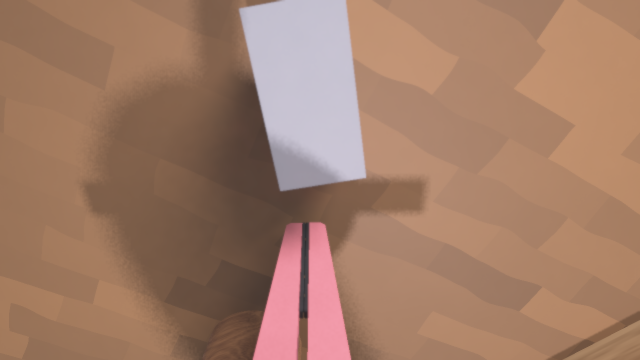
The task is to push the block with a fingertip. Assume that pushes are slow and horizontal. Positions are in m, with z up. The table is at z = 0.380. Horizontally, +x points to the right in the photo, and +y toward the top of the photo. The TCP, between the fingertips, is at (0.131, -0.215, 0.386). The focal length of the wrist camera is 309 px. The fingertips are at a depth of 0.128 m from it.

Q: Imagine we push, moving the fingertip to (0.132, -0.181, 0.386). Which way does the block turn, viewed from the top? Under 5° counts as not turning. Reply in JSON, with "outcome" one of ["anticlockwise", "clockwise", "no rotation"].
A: {"outcome": "no rotation"}

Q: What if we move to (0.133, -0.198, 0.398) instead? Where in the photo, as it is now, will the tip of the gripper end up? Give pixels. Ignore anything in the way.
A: (309, 202)

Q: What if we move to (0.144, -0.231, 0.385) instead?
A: (336, 258)

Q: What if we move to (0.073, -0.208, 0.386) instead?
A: (161, 212)
